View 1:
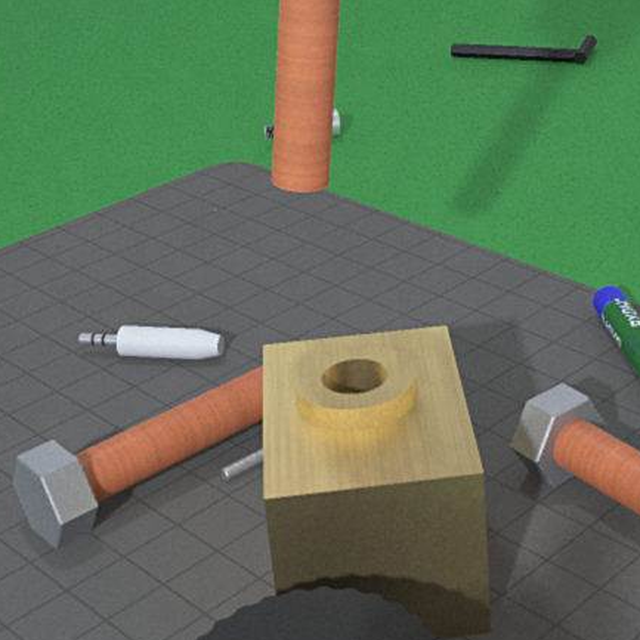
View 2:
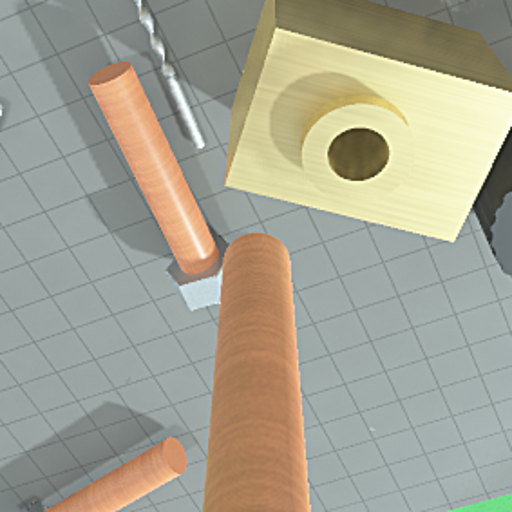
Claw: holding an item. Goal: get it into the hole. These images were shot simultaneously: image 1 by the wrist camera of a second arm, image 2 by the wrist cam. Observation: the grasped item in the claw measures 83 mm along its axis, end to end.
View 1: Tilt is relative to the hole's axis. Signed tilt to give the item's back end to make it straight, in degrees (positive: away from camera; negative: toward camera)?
-2.0°

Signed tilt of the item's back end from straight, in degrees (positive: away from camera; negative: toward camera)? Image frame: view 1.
+2.0°

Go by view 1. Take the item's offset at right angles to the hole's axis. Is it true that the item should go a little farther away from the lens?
No

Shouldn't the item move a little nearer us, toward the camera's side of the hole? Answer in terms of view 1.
Yes

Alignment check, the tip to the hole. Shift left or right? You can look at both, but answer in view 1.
Right

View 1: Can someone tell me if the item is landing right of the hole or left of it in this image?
It's landing left of it.

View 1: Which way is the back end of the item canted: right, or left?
It's canted right.

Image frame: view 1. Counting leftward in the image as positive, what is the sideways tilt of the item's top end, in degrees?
-8.2°
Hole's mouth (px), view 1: [355, 376]
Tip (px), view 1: [300, 181]
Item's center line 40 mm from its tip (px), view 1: [309, 16]
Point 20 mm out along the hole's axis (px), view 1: [348, 300]
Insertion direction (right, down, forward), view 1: [0.04, 0.91, 0.41]
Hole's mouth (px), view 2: [358, 154]
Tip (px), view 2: [256, 262]
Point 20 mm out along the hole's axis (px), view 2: [368, 200]
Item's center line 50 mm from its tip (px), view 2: [256, 451]
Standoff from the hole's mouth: 40.2 mm
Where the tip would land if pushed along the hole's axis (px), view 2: [257, 158]
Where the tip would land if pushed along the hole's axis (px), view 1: [315, 330]
